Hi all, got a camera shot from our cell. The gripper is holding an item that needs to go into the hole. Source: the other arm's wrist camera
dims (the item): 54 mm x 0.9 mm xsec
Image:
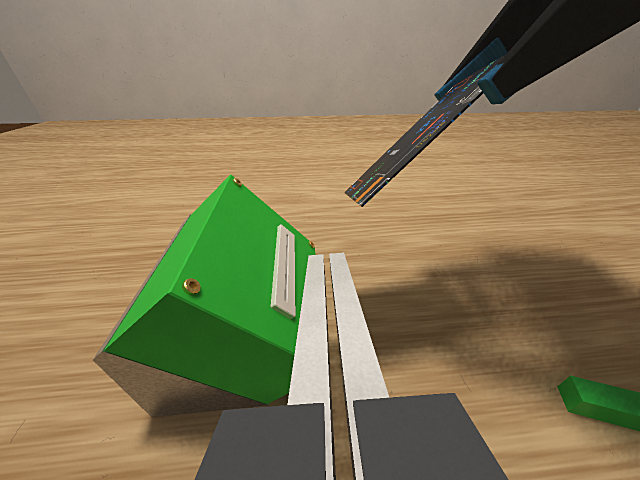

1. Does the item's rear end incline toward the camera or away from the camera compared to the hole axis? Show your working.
If it were straight, the item would be seen about 82° from end-on
It's seen about 92° from end-on
Its rear end leans 92 - 82 = 10° away from the camera, so its leading end points toward the camera
Answer: Away
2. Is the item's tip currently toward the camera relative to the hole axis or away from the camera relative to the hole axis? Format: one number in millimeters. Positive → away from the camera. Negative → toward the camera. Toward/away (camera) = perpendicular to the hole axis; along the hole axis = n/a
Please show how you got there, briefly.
Leading end at (351, 198), hole at (287, 262)
Gap along the axis ≈ 49.4 mm
Pushed straight in, it lands at (282, 252)
Its miss has a component of 2.3 px away from the camera
Scale that way ≈ 0.86 px/mm
Offset = 2.3 / 0.86 = 2.7 mm
Answer: 2.7
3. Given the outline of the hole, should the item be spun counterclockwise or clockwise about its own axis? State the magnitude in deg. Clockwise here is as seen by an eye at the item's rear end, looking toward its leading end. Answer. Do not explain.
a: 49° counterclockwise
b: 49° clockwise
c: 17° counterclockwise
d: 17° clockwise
c
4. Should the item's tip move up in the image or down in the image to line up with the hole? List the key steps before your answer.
Leading end at (351, 198), hole at (287, 262)
Gap along the axis ≈ 49.4 mm
Pushed straight in, it lands at (282, 252)
Its miss has a component of 10.8 px up in the image
Scale that way ≈ 1.78 px/mm
Offset = 10.8 / 1.78 = 6.1 mm
Answer: Down
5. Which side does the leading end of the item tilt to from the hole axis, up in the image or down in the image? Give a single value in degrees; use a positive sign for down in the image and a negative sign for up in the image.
6
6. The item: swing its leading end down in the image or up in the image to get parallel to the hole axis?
Up
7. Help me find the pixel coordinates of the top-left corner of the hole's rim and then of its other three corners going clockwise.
(287, 235), (288, 236), (287, 299), (285, 298)
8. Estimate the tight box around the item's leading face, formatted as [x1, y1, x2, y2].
[344, 192, 361, 206]
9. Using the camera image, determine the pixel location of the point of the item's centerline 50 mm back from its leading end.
(429, 123)
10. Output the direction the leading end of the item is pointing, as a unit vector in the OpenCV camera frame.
[-0.72, 0.68, 0.16]
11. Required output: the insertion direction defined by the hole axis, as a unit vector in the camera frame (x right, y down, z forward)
[-0.75, 0.57, 0.33]
